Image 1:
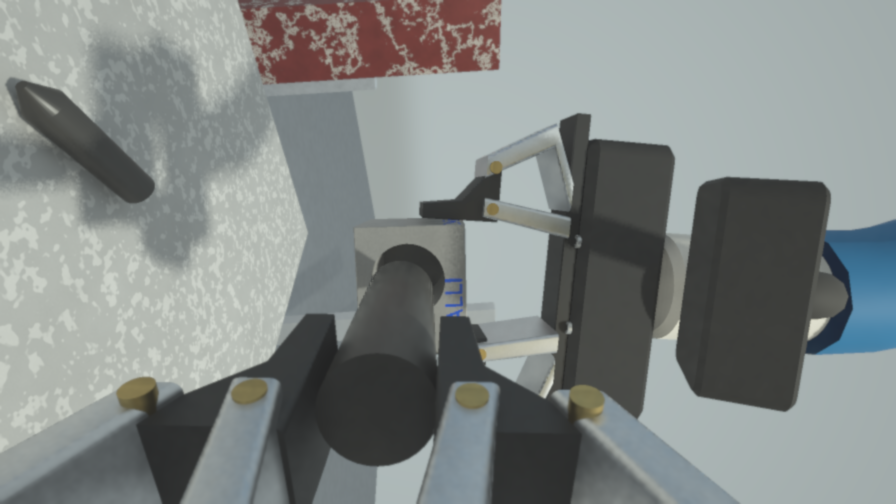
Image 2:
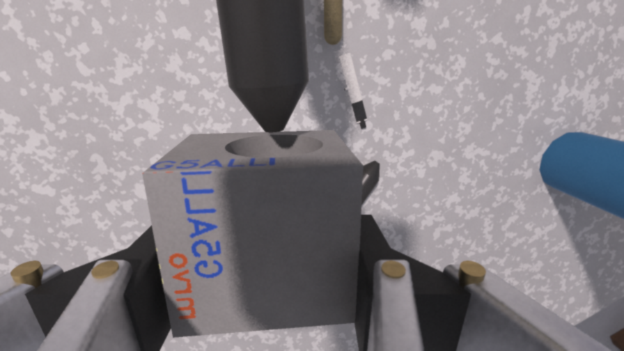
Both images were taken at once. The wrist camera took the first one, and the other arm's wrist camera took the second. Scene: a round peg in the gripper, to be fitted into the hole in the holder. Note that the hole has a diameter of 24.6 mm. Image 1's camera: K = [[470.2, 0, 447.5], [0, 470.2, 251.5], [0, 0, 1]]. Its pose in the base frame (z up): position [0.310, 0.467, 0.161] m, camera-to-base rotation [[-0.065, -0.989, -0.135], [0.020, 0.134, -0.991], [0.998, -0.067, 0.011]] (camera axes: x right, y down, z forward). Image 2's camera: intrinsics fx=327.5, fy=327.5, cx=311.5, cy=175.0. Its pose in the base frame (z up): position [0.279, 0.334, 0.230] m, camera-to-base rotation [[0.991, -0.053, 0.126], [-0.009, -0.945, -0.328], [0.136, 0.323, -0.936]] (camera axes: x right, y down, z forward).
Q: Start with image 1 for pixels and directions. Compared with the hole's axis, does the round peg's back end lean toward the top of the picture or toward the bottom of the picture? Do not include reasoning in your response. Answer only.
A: Down
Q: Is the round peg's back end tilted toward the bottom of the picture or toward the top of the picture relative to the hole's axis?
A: Down
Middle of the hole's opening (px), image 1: (407, 280)
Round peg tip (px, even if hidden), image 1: (402, 282)
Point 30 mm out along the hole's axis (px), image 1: (400, 302)
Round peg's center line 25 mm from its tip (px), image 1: (398, 305)
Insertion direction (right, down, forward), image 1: [-0.02, -0.13, 0.99]
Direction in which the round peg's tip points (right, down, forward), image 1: [-0.05, -0.19, 0.98]
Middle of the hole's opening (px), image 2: (274, 144)
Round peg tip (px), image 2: (274, 130)
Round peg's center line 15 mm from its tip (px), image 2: (267, 68)
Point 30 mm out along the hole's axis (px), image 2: (268, 13)
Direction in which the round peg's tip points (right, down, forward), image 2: [0.06, 0.93, 0.35]
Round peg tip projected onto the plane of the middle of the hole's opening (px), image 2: (274, 143)
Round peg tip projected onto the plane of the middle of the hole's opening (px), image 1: (403, 280)
